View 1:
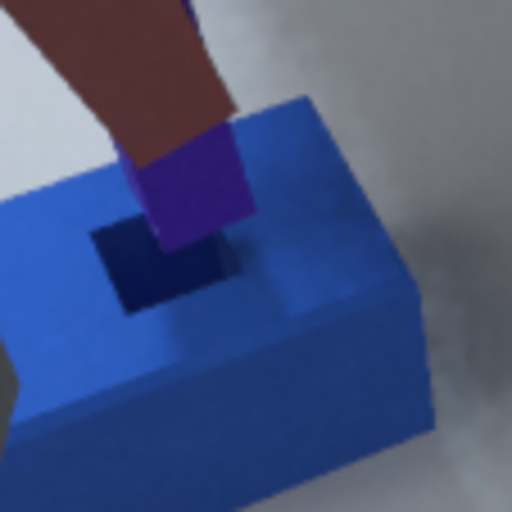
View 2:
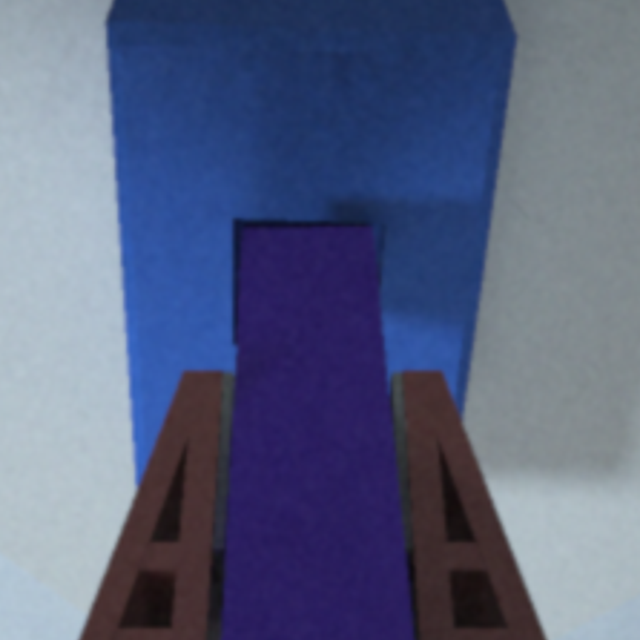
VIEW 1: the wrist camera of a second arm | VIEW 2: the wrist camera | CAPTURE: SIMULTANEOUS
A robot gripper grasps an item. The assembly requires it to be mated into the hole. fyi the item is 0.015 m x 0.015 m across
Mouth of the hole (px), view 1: (165, 252)
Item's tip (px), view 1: (193, 200)
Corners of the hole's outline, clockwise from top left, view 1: (88, 231), (202, 190), (244, 272), (126, 317)
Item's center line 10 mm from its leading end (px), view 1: (178, 158)
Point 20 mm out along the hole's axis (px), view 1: (140, 165)
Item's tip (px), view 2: (307, 280)
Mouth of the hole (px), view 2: (307, 286)
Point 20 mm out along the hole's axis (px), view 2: (306, 377)
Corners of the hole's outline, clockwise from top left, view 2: (232, 218), (386, 223), (375, 349), (233, 345)
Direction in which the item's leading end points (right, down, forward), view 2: [-0.02, -0.65, 0.76]
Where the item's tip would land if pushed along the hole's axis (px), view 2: (307, 243)
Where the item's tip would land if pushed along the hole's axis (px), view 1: (203, 237)

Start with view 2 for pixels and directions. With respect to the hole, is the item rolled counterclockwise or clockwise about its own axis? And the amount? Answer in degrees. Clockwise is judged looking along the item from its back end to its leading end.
Counterclockwise, 2.2 degrees

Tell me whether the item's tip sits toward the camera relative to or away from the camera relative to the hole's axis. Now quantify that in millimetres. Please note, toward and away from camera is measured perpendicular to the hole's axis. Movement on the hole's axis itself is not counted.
Toward, 6.2 mm

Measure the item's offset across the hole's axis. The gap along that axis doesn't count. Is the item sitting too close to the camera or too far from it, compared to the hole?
Too close

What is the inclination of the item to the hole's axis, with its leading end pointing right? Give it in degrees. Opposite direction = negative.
-0.7

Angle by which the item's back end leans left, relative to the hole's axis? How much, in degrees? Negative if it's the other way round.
-0.7

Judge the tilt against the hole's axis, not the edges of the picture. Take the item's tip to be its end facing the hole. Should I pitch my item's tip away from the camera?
Yes.
